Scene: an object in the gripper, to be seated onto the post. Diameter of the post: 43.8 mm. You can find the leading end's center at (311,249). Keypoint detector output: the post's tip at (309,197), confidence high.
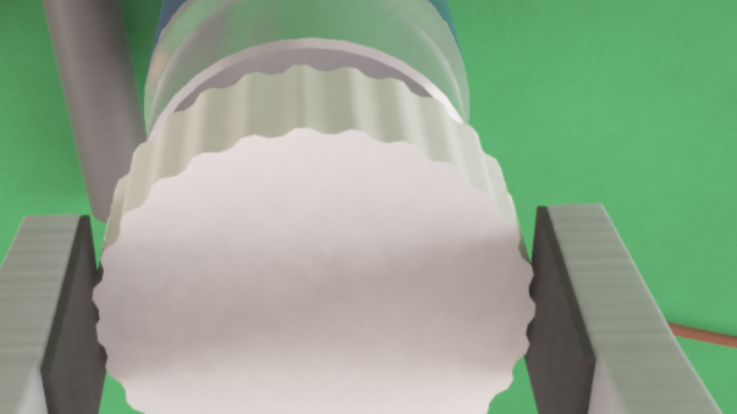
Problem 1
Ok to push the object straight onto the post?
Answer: Yes. It's lined up and straight, so push it straight on.
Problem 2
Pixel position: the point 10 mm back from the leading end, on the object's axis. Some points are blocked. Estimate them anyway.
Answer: (313,299)
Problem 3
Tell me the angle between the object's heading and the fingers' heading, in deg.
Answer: 0°
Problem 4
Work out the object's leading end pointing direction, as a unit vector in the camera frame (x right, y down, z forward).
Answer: [-0.02, -0.57, 0.82]
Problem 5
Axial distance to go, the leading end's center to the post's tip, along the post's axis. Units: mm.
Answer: 12 mm
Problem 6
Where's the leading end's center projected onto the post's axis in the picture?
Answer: (310,249)
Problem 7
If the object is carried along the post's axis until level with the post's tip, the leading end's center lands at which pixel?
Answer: (310,197)
